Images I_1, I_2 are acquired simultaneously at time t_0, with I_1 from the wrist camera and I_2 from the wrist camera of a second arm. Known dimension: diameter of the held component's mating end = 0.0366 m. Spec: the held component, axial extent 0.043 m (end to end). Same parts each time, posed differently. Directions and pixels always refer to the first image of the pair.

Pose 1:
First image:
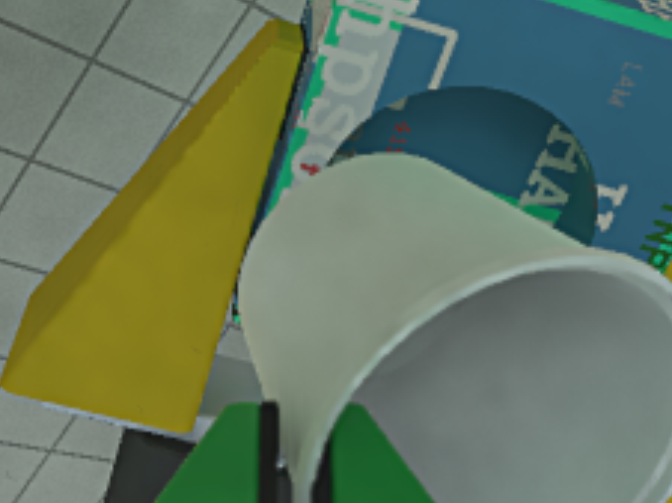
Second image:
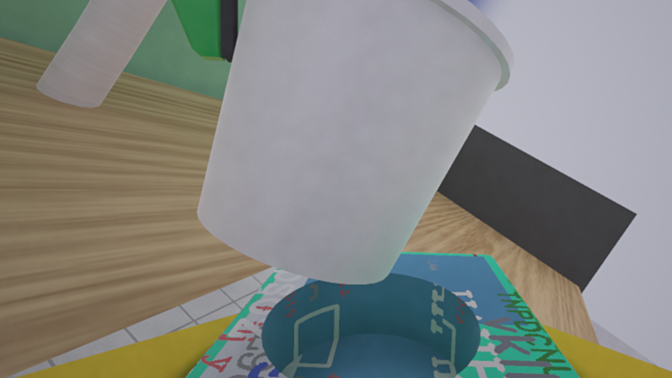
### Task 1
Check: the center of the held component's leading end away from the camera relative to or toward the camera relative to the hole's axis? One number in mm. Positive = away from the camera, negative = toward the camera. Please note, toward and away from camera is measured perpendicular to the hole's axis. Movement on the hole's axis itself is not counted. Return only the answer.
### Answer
-3.7

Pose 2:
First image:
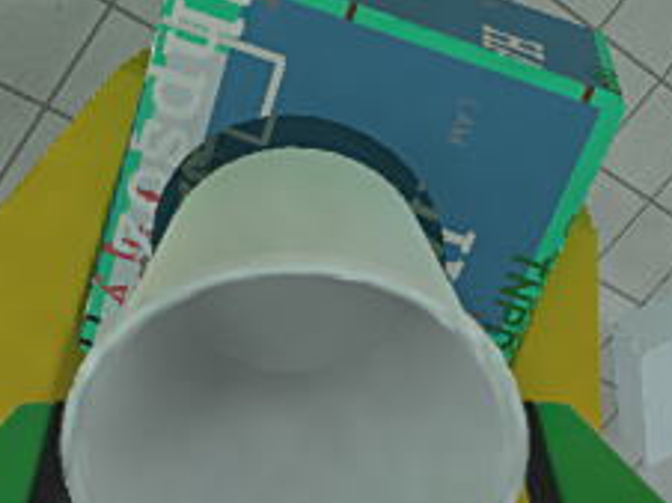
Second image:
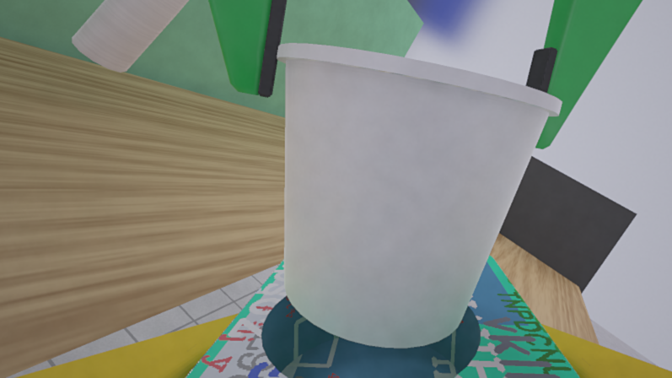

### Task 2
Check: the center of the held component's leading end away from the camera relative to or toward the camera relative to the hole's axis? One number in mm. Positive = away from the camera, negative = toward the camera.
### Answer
-1.4
